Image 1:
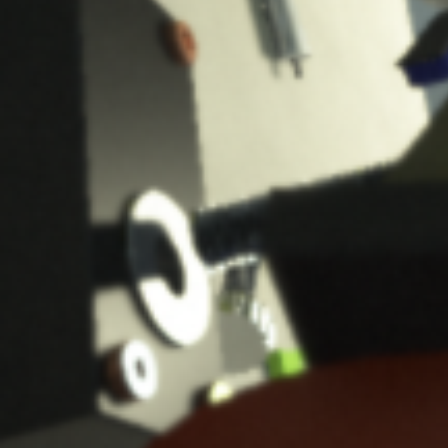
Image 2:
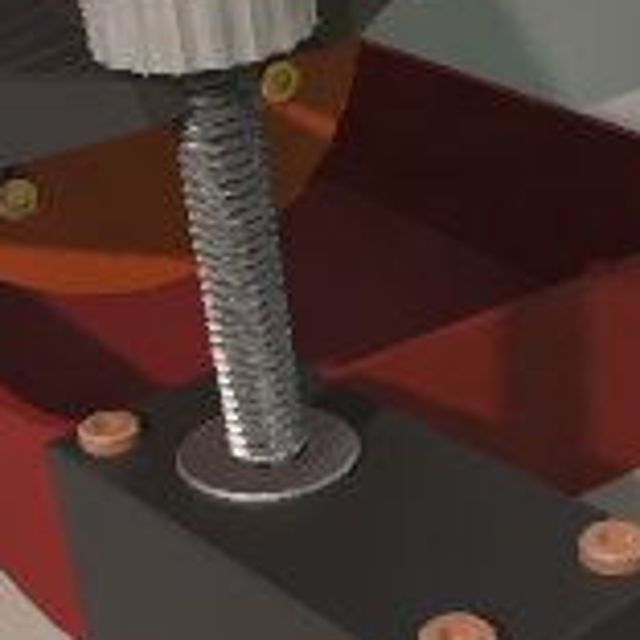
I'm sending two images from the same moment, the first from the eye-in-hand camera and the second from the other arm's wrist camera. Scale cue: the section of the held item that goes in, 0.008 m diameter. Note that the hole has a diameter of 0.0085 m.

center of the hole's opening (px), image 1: (172,266)
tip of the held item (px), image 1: (200,241)
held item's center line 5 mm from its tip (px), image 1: (238,230)
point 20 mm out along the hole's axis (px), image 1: (328,221)
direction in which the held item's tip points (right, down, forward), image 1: [-0.96, 0.25, 0.07]
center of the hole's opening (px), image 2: (267,447)
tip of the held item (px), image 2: (267,444)
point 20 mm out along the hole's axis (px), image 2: (247,267)
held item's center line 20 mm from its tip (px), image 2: (238,259)
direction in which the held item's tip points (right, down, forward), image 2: [0.10, 0.77, 0.63]
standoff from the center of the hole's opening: 2.8 mm
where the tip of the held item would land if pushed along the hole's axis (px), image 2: (270,467)
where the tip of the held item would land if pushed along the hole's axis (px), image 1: (179,247)
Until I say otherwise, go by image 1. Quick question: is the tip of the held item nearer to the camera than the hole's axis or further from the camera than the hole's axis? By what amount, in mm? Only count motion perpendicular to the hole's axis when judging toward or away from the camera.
further, 3.7 mm
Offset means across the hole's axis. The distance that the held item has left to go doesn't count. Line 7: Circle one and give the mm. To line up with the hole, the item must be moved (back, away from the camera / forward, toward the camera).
Forward, toward the camera, 3.7 mm
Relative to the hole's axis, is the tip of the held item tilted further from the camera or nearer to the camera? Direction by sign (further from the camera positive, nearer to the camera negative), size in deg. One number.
-2
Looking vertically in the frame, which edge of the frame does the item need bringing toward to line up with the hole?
The bottom edge
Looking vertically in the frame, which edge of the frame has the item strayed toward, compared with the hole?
The top edge
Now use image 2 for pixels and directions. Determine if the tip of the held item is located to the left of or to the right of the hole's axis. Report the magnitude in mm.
0.0 mm
